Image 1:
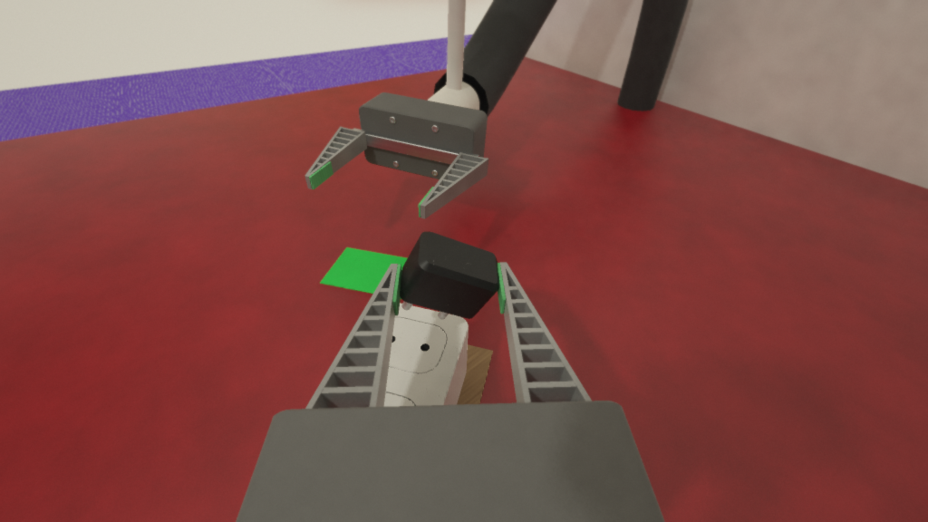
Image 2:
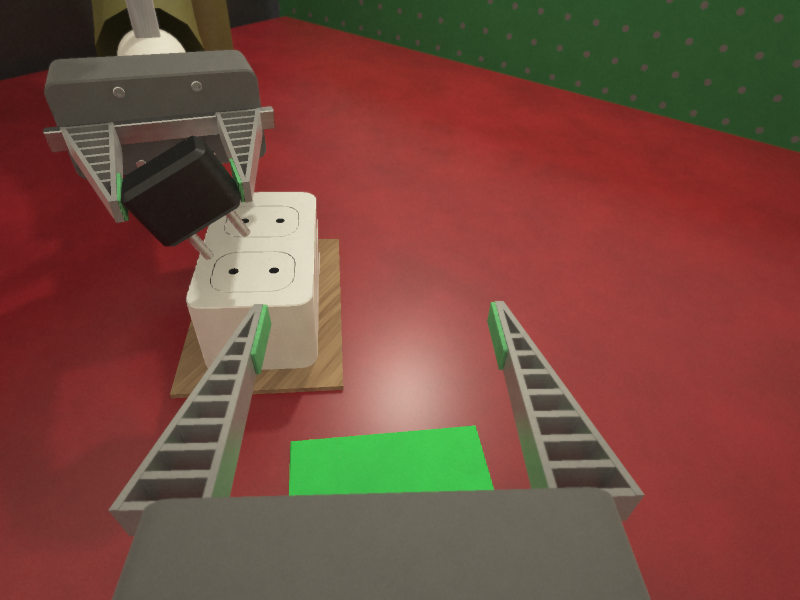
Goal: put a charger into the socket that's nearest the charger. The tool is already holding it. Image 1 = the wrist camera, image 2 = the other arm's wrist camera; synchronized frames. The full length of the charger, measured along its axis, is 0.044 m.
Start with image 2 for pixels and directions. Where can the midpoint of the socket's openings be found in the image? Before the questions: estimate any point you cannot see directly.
(253, 270)
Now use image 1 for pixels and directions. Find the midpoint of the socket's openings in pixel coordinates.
(407, 343)
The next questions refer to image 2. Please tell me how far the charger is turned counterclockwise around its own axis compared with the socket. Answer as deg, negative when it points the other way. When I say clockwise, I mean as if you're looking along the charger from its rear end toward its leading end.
17
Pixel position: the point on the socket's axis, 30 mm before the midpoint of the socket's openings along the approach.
(244, 217)
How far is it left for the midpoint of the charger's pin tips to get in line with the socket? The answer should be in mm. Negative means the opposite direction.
-8.9
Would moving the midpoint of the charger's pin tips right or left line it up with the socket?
Right
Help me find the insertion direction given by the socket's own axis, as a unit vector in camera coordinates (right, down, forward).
[-0.06, 0.74, 0.67]
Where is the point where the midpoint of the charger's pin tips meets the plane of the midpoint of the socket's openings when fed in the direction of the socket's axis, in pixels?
(235, 280)
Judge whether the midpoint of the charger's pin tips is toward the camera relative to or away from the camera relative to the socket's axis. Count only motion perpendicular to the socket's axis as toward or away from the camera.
Toward
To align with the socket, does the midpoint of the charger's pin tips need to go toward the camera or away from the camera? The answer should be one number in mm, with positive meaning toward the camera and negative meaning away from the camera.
-4.9
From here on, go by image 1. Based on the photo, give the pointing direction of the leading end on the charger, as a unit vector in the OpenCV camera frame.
[-0.44, 0.60, 0.66]
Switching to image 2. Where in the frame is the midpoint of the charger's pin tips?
(228, 245)
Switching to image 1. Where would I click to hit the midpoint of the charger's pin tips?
(423, 311)
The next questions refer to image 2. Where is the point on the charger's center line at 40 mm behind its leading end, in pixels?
(165, 172)
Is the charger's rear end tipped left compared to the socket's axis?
Yes
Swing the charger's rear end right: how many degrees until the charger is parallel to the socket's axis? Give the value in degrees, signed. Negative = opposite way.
26
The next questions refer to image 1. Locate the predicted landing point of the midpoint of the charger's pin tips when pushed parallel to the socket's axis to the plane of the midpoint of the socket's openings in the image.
(425, 336)
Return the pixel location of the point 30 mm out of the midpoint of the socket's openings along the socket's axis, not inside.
(402, 305)
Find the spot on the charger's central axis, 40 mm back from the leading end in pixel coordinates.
(458, 263)
